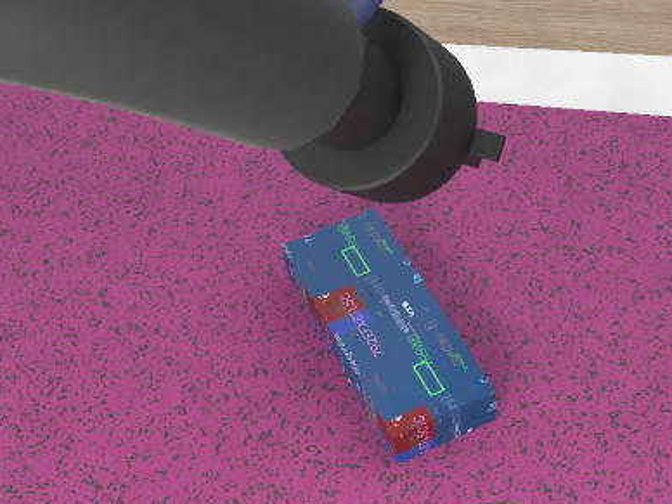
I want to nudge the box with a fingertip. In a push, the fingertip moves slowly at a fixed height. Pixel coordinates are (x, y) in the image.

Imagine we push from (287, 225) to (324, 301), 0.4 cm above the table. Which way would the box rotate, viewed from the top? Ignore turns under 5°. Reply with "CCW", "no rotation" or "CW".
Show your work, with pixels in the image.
In the image, it goes mostly down.
The center of mass is at (385, 329). Projected to the push's height, it's at (386, 339).
The push's line passes left of the center of mass.
Pushing down, left of the center of mass, turns it counterclockwise.
Answer: CCW
